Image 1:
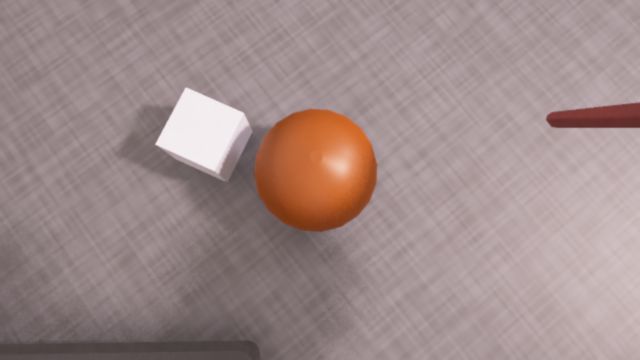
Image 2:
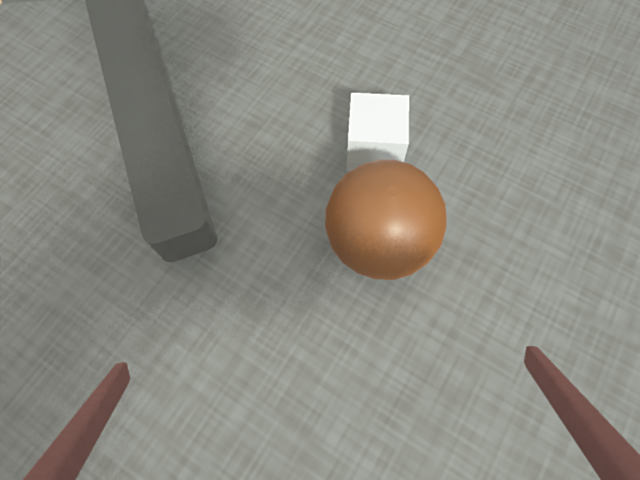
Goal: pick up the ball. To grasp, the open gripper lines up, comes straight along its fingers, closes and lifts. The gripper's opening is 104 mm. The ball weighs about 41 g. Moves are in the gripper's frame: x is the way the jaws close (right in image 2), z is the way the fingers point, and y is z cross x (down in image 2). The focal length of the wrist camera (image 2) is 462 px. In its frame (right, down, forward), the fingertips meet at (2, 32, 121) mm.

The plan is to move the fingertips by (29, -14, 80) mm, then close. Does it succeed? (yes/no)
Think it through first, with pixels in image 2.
Open fingertips: (263, 215) and (516, 204)
Their height above the table: 33 mm
Way in: clear.
The fingers overlap it by 21 mm from their tips.
Width at the pads: 48 mm
Once gripped, the pads press on it about 10° from head-on.
Weight: about 41 g
Center of mass: (384, 220)
The pads can hold that.
Answer: yes

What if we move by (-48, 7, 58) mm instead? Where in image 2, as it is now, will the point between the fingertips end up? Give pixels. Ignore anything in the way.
(198, 288)

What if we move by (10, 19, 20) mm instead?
(359, 372)

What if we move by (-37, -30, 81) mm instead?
(225, 177)

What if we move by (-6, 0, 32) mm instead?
(306, 301)

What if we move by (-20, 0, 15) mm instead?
(257, 332)

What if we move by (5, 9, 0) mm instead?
(346, 388)

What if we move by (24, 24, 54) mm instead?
(385, 325)
